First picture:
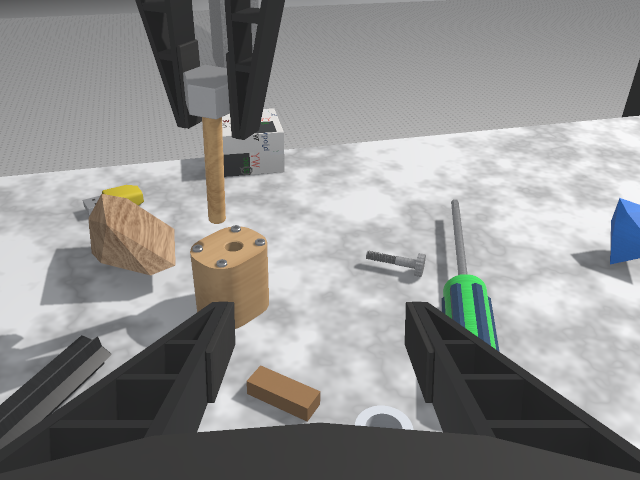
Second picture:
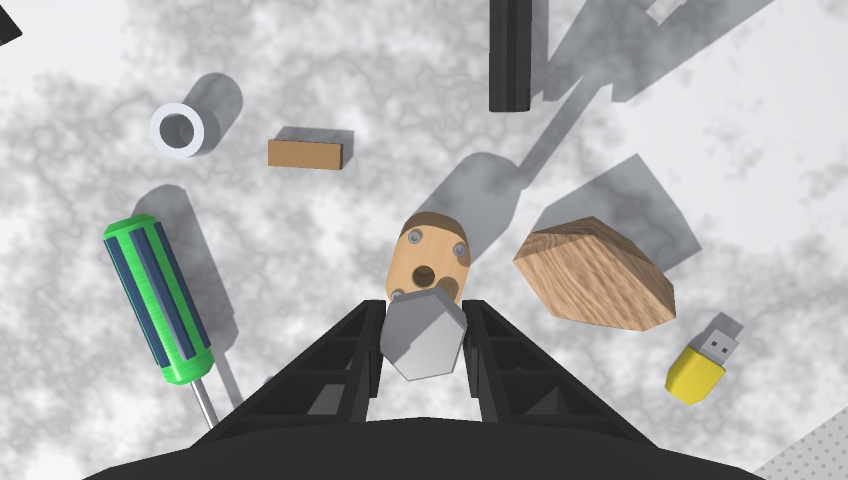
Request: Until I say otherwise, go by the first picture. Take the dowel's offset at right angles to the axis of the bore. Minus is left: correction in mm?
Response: 6.3 mm
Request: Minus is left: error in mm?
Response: -6.3 mm
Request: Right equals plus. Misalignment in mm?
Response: -6.3 mm
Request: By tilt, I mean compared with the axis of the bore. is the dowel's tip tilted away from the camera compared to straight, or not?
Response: yes
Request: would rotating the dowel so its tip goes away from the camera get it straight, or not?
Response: no
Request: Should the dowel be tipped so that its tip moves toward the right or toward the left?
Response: Its tip should move toward the right.
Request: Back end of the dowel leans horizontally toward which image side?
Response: Right
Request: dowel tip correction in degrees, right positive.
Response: 2
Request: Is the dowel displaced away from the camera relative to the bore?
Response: Yes
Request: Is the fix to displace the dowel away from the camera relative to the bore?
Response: No
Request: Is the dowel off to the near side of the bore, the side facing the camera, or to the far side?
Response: far
